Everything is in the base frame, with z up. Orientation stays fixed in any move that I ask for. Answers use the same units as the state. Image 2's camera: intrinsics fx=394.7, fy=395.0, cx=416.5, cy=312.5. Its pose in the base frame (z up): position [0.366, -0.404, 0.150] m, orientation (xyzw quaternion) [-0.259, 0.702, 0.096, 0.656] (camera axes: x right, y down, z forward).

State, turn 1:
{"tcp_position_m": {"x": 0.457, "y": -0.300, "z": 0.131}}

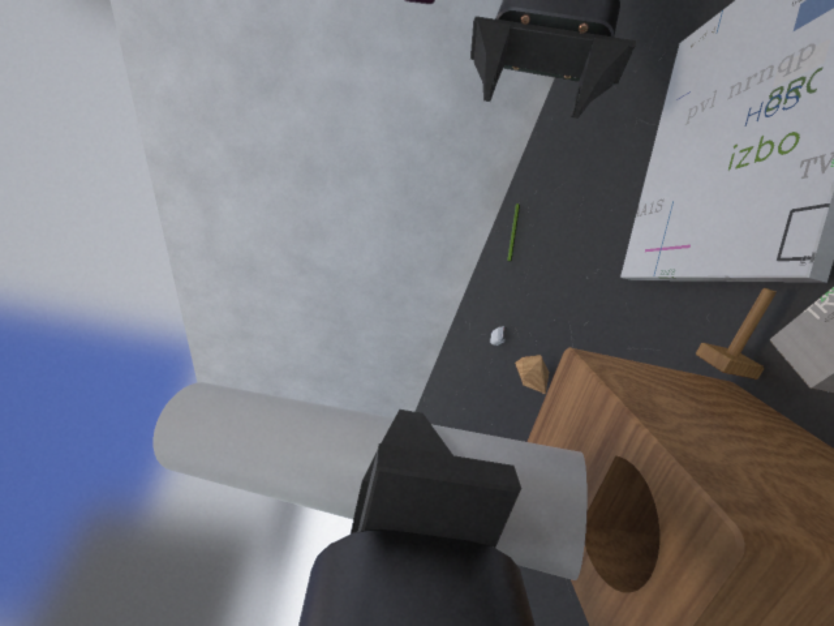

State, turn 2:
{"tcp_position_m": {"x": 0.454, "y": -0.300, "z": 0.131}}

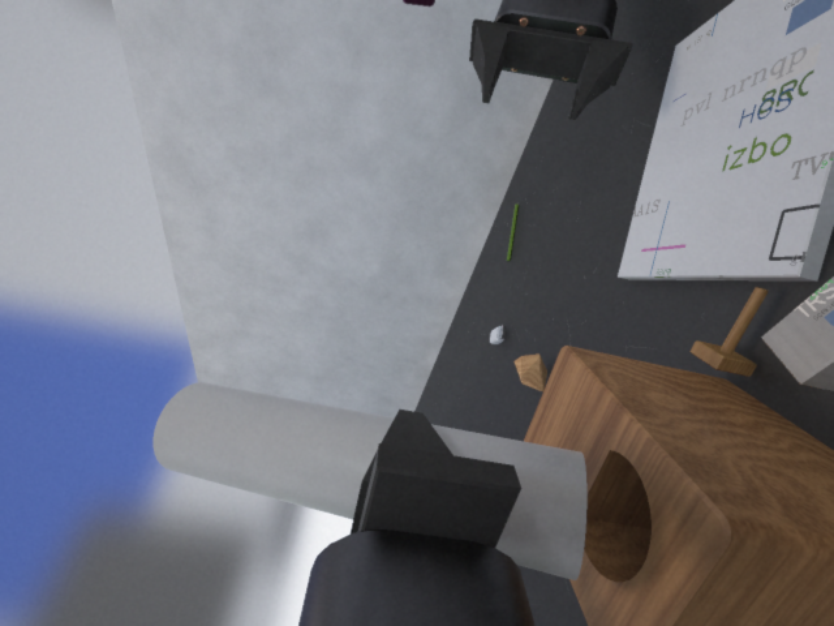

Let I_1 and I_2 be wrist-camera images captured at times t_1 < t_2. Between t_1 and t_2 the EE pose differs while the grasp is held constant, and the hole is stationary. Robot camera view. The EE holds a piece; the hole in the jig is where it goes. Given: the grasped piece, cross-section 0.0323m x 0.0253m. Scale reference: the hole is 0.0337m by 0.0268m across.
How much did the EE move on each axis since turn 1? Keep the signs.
{"x": -0.003, "y": 0.000, "z": 0.000}
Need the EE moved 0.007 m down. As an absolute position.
{"x": 0.454, "y": -0.300, "z": 0.124}
